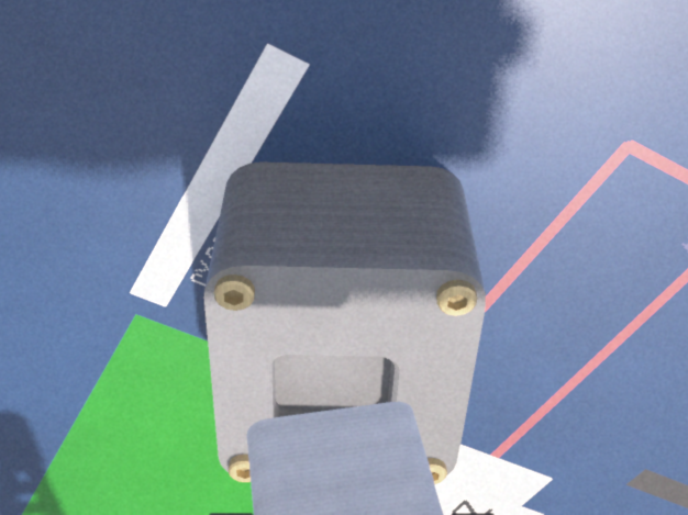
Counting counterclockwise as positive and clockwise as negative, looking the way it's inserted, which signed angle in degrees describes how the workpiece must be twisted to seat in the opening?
-2°

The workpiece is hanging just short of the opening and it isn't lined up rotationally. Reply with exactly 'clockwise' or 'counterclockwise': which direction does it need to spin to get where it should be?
clockwise

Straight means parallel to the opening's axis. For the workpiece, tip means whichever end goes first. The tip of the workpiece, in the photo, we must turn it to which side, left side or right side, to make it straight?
right

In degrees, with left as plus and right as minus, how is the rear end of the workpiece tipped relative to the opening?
-10°

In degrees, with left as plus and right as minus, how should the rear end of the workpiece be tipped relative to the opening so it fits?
+10°

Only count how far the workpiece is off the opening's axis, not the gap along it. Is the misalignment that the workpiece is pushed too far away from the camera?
No

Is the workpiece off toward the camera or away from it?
toward
